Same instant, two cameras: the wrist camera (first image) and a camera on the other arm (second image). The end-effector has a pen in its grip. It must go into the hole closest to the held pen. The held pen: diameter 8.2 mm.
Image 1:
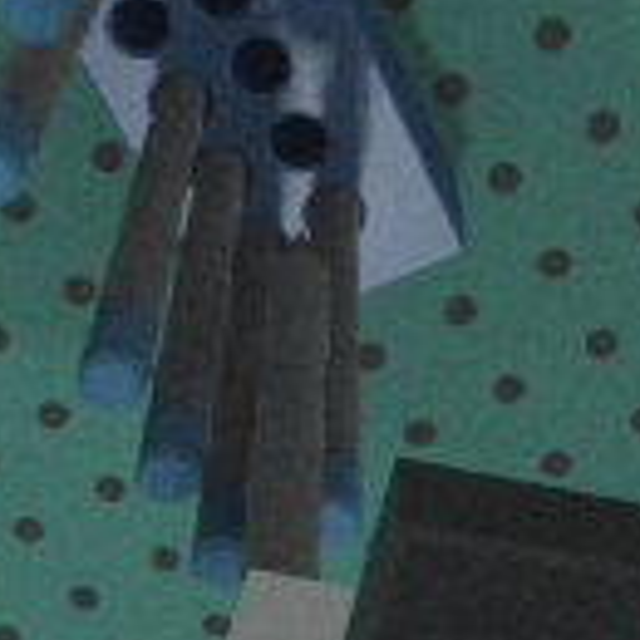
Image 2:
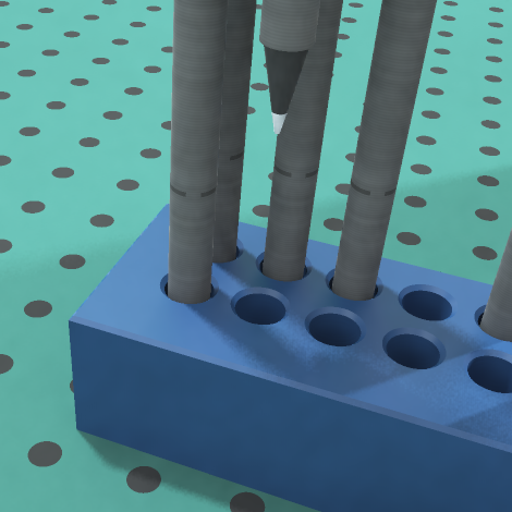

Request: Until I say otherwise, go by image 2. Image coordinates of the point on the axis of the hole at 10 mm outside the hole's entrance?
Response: (265, 261)
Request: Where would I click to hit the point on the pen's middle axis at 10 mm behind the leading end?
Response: (283, 72)
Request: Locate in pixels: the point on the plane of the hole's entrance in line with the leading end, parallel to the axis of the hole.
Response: (257, 310)
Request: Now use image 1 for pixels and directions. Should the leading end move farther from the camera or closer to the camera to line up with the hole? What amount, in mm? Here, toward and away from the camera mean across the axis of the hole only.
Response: 0.8 mm farther
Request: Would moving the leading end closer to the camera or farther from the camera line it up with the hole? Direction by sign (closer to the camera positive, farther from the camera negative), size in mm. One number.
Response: -0.8
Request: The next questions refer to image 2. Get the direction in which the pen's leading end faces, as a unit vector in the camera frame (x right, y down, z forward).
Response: [-0.05, 0.78, 0.63]
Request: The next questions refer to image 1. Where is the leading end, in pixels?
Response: (301, 231)
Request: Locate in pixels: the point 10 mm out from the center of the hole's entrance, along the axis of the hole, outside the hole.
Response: (296, 166)
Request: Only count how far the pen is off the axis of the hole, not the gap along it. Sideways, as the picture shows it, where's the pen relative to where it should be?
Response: Too far right
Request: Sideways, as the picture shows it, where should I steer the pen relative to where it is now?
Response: Further left
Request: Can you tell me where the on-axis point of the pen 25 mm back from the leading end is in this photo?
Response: (296, 311)
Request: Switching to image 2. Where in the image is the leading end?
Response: (277, 133)
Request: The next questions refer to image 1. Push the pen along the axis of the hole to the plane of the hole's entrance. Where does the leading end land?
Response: (306, 138)
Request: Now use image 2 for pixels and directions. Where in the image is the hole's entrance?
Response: (260, 305)
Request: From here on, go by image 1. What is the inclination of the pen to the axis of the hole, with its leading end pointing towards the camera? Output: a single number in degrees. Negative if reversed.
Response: 0
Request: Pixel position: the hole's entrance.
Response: (297, 142)
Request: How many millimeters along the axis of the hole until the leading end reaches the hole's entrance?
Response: 35.9 mm
